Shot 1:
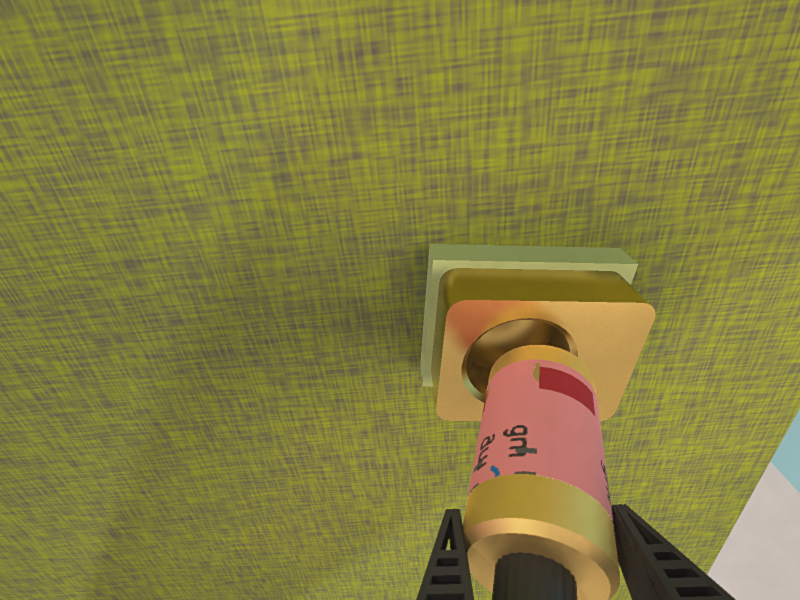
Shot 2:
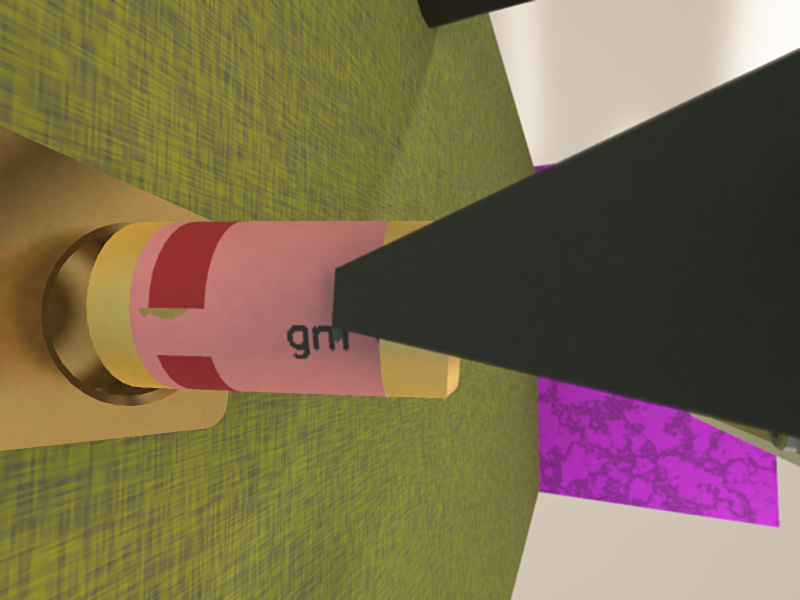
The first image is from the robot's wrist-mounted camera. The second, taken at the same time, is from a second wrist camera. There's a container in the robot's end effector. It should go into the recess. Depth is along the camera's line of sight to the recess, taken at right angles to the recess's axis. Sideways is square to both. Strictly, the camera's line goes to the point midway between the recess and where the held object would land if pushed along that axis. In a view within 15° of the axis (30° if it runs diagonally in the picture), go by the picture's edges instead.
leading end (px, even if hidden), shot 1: (540, 381)
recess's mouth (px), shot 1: (519, 366)
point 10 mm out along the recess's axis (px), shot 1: (527, 385)
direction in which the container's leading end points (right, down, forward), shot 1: [0.29, -0.51, 0.81]
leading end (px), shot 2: (144, 304)
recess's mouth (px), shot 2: (146, 313)
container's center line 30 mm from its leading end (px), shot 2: (282, 306)
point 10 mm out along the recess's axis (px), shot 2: (177, 313)
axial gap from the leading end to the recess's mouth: 7 mm
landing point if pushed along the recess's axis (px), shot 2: (122, 305)
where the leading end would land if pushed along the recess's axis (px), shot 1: (534, 368)
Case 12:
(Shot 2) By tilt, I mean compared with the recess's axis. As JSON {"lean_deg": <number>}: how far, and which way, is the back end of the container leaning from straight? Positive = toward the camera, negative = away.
{"lean_deg": -17.9}
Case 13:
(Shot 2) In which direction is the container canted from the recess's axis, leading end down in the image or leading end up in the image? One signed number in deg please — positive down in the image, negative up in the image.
-2.2
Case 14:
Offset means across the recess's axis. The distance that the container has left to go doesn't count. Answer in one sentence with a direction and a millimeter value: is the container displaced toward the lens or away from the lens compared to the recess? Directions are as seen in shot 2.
It is displaced 5 mm toward the lens.
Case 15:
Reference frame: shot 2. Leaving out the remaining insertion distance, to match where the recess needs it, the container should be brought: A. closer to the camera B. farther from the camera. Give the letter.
B
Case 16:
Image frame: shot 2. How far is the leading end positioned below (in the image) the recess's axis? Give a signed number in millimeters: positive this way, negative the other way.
-2
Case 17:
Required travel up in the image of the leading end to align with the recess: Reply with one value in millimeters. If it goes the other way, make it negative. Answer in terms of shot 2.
-2
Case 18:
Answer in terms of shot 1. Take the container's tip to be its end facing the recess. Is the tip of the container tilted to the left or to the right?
The tip is tilted to the right.
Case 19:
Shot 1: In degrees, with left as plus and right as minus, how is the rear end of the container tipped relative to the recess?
+16.4°
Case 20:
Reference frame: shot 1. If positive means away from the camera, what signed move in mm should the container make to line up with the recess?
-4 mm
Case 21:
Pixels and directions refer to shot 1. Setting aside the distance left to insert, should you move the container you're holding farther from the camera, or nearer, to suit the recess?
Nearer
